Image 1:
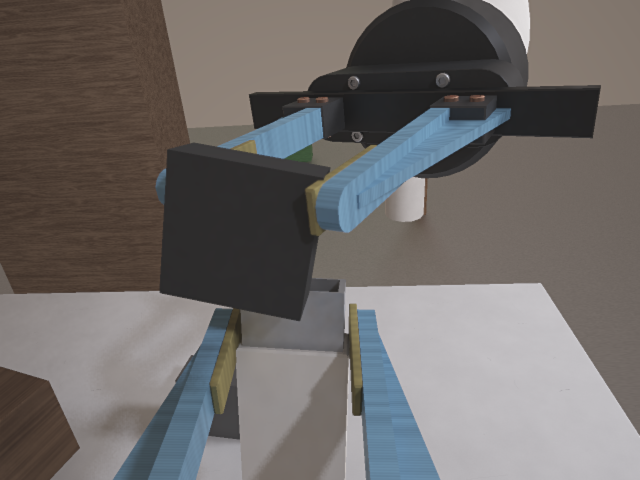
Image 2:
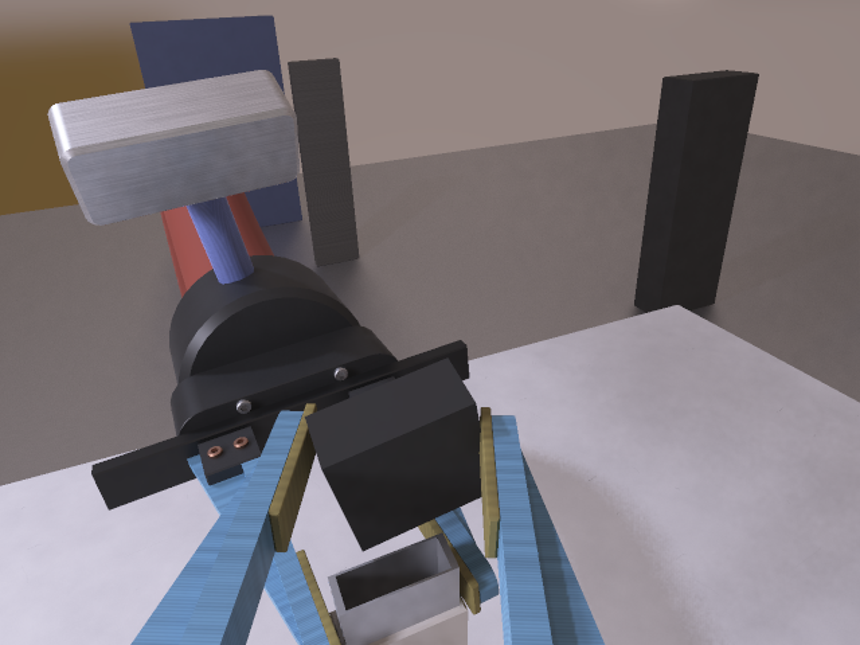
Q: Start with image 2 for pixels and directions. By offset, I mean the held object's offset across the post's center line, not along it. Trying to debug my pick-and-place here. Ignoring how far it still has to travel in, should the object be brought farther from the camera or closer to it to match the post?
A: Closer

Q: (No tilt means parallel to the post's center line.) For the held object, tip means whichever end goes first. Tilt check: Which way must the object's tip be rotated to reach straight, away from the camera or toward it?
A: The tip must be rotated 3° toward the camera.

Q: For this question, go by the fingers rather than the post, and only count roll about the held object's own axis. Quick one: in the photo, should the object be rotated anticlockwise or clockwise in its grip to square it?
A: It should be rotated clockwise in its grip.

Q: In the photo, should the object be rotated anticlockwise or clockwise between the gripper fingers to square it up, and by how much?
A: It should be rotated 24° clockwise between the fingers.

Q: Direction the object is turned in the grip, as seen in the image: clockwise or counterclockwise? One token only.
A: counterclockwise

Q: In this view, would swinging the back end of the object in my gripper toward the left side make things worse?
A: Yes

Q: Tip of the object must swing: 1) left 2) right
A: 1

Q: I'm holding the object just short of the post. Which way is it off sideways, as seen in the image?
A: Right.

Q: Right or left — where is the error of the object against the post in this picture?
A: Right

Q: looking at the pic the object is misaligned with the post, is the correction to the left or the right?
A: to the left
